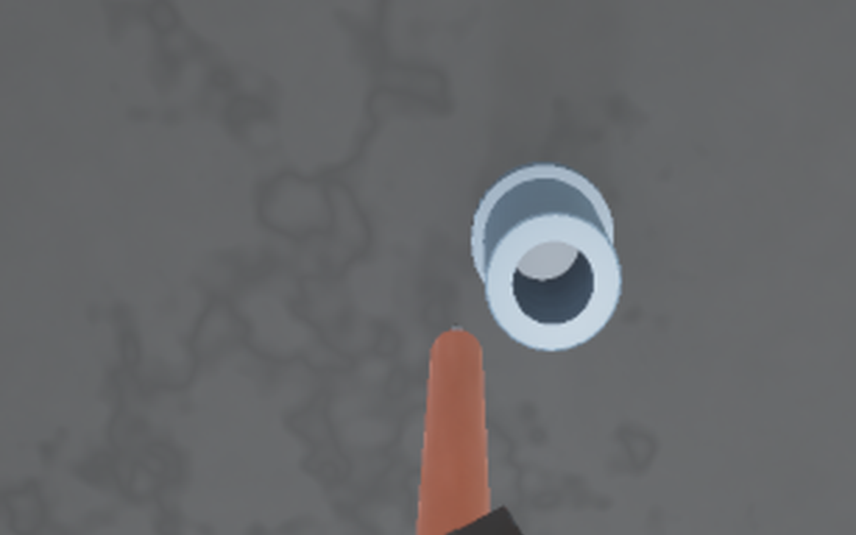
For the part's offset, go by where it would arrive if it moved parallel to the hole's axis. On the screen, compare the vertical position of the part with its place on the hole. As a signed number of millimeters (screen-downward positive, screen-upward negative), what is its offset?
+4 mm
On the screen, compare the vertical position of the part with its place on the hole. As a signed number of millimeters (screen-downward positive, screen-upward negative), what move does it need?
-4 mm
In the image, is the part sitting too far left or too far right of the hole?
Left
